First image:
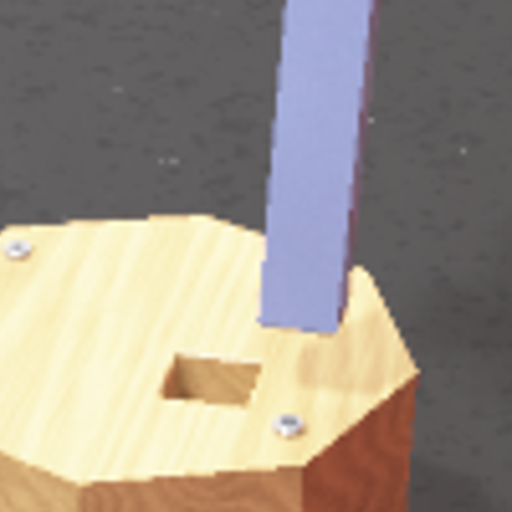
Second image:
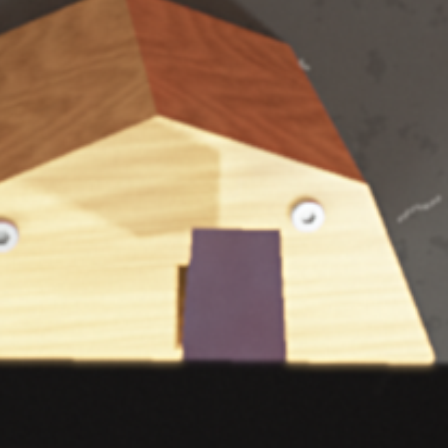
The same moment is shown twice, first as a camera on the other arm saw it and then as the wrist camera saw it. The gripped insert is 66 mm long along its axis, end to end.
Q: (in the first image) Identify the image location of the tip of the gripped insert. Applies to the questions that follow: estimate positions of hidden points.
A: [302, 319]
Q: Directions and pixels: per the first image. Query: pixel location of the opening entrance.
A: [211, 378]
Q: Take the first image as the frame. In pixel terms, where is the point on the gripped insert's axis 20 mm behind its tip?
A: [316, 175]
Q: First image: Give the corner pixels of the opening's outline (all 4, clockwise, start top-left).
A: [177, 351], [263, 362], [246, 407], [158, 395]
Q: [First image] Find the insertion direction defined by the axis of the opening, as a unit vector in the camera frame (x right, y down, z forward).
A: [-0.03, 0.84, 0.55]
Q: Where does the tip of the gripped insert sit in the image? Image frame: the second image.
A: [235, 265]
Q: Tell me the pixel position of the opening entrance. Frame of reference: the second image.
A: [223, 303]
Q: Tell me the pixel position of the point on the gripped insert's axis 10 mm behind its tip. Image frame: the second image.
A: [234, 309]
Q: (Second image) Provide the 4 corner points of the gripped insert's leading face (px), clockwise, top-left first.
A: [196, 228], [276, 230], [273, 300], [195, 299]
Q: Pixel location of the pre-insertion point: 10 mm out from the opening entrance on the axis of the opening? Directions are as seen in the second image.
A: [236, 346]
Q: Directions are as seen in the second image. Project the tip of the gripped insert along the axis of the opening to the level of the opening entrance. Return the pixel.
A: [221, 222]
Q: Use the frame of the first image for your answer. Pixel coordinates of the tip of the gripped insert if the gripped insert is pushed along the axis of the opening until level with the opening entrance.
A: [298, 388]
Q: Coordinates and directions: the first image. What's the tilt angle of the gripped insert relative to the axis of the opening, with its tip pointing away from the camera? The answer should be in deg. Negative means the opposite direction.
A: -10
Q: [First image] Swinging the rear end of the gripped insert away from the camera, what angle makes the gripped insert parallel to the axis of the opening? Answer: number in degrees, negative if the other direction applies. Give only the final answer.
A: -10
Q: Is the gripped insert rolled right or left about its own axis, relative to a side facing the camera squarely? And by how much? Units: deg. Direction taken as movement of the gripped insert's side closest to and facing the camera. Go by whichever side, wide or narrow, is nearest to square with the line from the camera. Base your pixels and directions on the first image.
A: Hard to tell from this view: probably between 33° left and 3° left. I'd look again from closer, or from another side.
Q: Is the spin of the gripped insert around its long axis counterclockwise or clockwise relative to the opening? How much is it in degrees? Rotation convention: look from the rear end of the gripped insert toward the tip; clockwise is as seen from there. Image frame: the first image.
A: 0°
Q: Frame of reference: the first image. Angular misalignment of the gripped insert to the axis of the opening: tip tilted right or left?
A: Left
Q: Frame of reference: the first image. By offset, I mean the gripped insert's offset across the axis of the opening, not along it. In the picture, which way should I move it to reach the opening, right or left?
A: left
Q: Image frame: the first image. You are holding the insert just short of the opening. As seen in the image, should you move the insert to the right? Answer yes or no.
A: No
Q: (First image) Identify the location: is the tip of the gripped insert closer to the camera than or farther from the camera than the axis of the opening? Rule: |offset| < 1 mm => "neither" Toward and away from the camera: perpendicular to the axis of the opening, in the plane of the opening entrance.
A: Closer
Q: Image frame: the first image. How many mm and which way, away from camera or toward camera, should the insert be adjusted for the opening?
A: 1 mm away from the camera.
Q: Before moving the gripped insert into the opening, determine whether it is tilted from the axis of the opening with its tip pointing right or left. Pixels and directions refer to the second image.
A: Right
